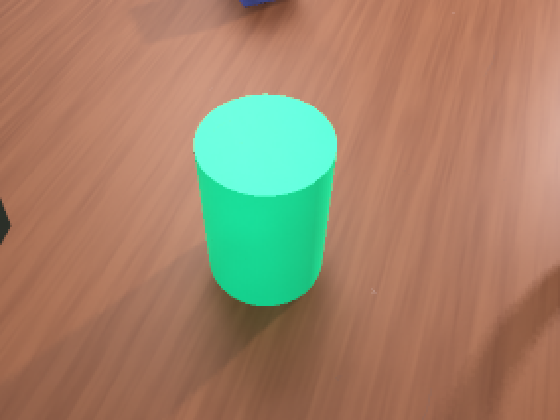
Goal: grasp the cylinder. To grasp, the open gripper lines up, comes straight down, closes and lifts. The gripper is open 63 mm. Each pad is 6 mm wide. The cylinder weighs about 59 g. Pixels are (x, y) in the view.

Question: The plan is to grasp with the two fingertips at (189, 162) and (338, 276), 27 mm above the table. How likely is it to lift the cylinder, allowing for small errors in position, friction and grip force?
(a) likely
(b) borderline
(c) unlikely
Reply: a
